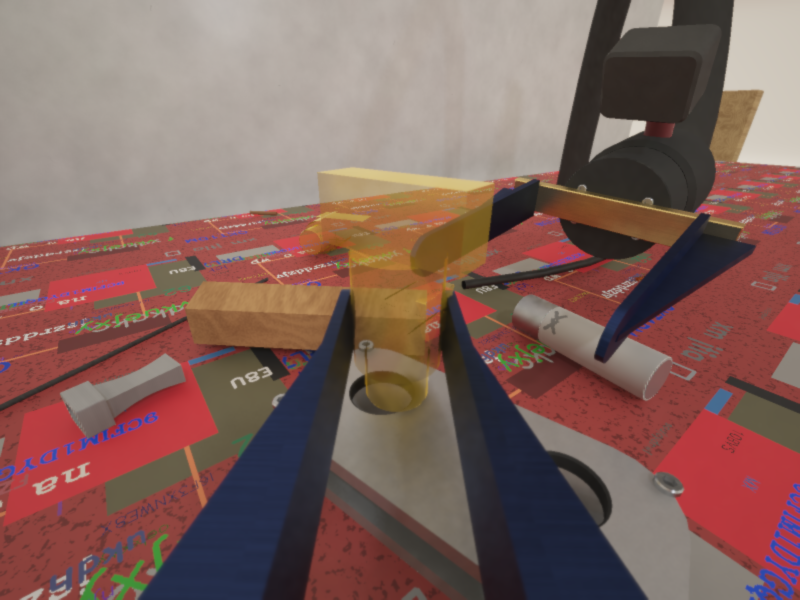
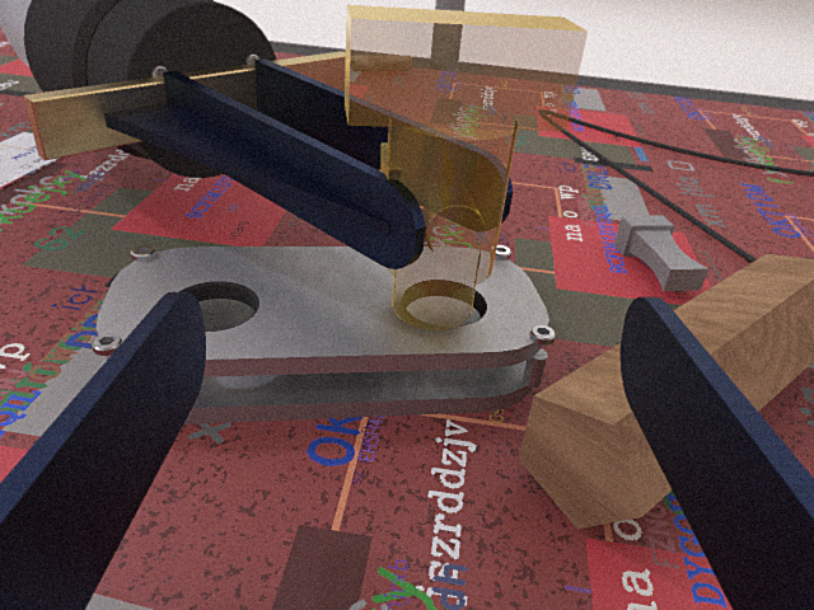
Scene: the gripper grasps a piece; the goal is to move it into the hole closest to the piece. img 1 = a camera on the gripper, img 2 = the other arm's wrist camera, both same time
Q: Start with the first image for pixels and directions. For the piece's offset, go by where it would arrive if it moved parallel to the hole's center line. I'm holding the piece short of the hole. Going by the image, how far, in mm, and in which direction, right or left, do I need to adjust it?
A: 5.2 mm, left
